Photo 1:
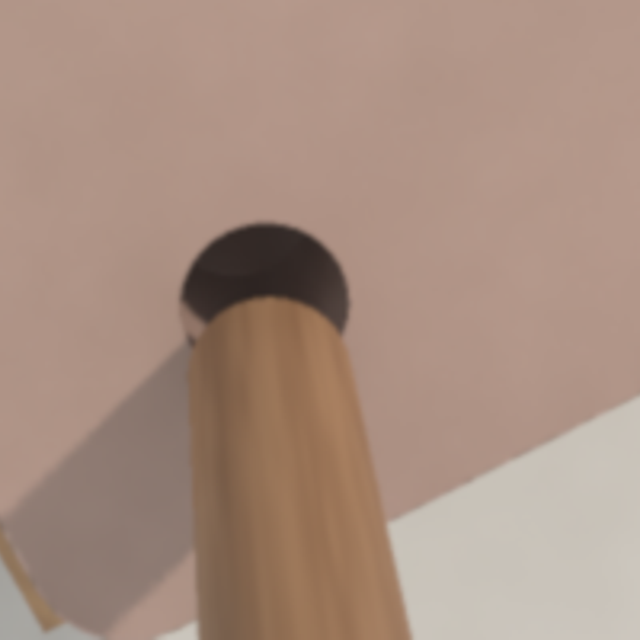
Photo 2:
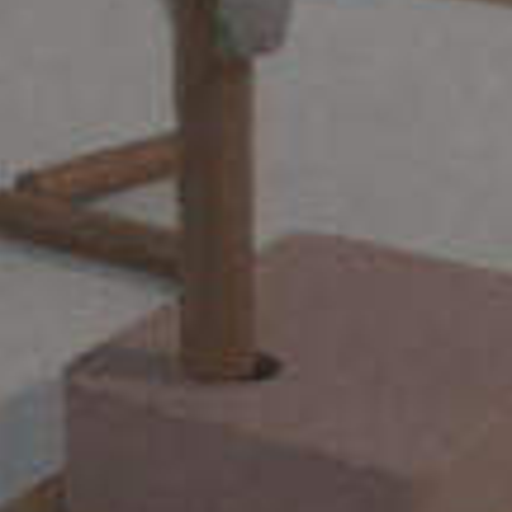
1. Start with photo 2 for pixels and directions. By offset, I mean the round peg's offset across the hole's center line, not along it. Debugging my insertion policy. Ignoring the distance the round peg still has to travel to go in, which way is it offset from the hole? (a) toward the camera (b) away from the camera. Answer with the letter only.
a
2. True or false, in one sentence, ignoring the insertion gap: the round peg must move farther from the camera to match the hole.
True, it must move farther from the camera.
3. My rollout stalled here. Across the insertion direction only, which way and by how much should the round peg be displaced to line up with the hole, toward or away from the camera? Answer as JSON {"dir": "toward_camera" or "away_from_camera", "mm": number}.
{"dir": "away_from_camera", "mm": 3}
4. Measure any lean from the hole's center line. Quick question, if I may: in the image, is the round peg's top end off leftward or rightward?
It is off 2° leftward.
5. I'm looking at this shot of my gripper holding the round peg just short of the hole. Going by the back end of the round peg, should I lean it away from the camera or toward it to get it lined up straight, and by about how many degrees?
Toward the camera, 3°
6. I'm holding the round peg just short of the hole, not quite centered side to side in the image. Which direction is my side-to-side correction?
Rightward.
